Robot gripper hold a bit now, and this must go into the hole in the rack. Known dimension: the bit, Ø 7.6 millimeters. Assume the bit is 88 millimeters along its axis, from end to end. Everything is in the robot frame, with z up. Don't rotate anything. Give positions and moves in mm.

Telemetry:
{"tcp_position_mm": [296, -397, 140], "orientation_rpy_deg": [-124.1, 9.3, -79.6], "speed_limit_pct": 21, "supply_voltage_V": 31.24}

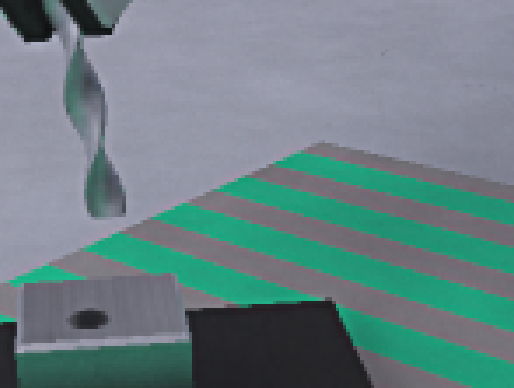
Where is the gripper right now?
[296, -397, 140]
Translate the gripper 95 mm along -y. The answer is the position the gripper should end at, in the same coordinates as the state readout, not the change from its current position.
[296, -492, 140]
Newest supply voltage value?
31.24 V
